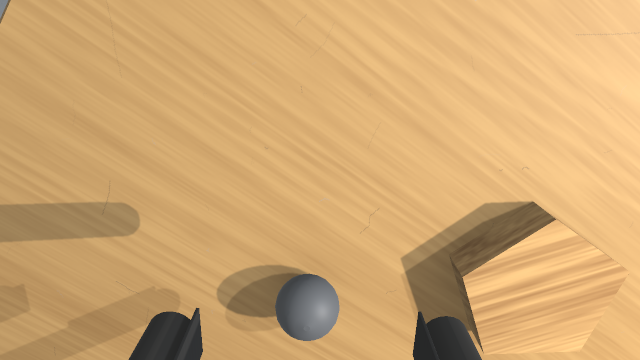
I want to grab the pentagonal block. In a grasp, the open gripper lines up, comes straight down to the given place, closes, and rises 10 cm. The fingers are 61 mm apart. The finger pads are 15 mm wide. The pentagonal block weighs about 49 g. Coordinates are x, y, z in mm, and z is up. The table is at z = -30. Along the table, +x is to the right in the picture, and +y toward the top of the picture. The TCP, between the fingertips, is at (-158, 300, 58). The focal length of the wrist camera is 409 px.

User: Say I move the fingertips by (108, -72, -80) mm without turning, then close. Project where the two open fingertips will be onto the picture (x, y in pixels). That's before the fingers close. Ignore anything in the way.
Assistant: (458, 336) and (571, 338)

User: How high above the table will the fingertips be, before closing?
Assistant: 8 mm

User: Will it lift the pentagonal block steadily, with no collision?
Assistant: Yes
